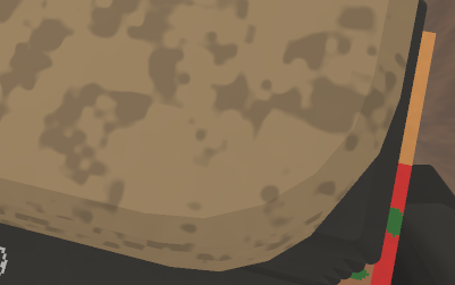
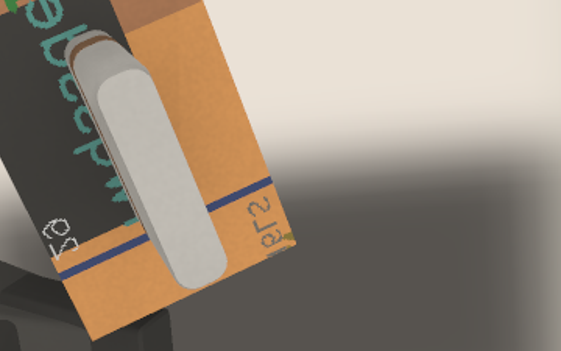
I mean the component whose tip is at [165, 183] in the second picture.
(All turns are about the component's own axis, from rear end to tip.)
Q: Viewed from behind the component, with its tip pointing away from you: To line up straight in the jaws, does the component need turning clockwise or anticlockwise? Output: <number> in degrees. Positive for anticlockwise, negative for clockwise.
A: 16
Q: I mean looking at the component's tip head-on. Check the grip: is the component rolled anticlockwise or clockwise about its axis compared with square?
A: Anticlockwise
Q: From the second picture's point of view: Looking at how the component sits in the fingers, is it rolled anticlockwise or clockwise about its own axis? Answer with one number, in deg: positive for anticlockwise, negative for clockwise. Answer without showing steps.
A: 16
